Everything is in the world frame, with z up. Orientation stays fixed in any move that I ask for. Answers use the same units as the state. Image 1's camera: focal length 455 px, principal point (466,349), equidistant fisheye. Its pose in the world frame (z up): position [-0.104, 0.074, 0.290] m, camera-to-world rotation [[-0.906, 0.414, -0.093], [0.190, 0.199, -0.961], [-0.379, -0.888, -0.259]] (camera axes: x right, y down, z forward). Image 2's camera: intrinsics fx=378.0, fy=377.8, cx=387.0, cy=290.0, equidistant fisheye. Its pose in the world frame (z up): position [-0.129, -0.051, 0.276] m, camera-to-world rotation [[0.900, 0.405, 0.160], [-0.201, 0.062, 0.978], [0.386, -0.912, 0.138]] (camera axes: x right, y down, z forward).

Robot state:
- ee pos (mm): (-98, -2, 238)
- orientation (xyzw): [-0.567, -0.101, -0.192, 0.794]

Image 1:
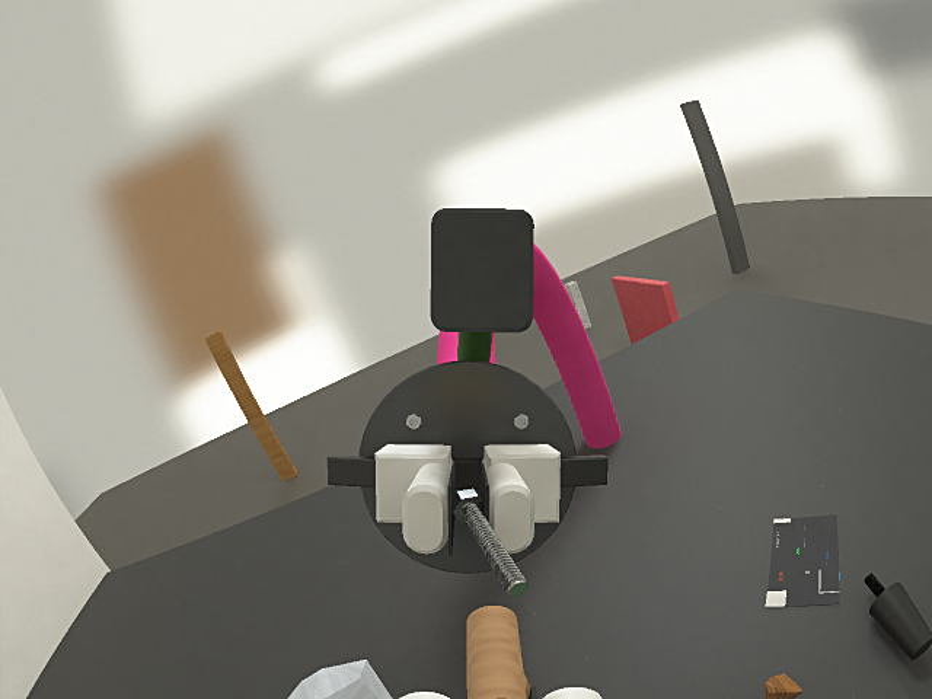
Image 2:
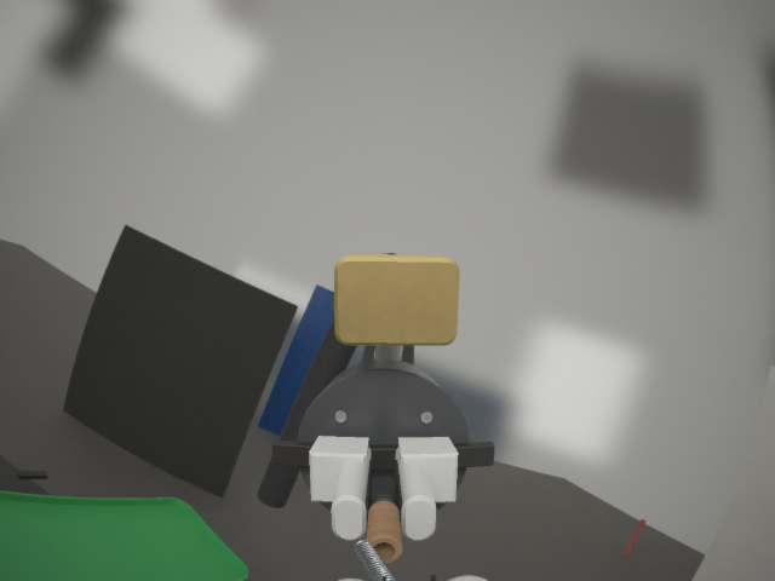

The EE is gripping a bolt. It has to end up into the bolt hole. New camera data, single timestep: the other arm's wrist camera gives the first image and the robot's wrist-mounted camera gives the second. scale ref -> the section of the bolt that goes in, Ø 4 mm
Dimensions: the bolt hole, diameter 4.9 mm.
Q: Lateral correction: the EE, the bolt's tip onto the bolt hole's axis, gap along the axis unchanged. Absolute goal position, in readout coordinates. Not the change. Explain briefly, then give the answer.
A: Now at (-98, -2, 238)
Move by (5, -1, -2)
x: -98 + 5 = -93
y: -2 - 1 = -3
z: 238 - 2 = 236
Answer: (-93, -3, 236)
